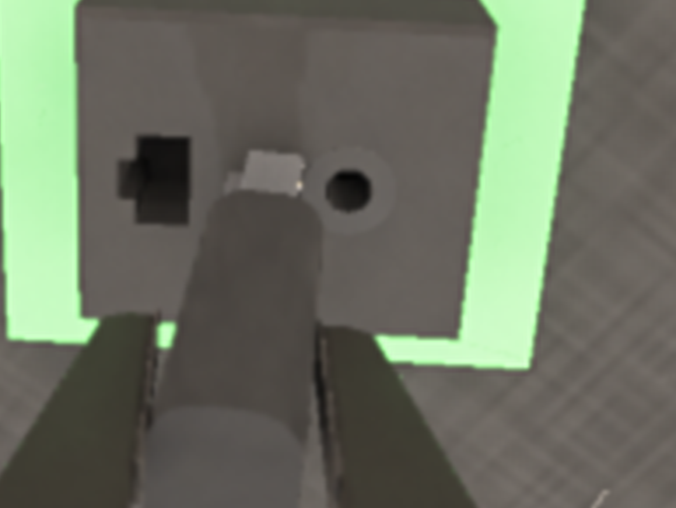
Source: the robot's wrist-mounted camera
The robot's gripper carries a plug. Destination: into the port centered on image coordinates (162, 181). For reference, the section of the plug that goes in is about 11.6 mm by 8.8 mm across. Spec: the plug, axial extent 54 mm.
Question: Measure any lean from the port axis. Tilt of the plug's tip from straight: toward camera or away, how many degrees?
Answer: Toward, 4°

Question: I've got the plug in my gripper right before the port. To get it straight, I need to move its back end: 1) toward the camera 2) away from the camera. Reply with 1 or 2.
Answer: 1

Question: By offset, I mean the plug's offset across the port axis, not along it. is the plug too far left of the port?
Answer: no

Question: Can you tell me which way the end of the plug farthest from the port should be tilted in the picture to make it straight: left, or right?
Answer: Right

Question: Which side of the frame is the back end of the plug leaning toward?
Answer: Left

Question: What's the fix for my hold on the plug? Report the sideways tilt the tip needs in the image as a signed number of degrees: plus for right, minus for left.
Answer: -3°
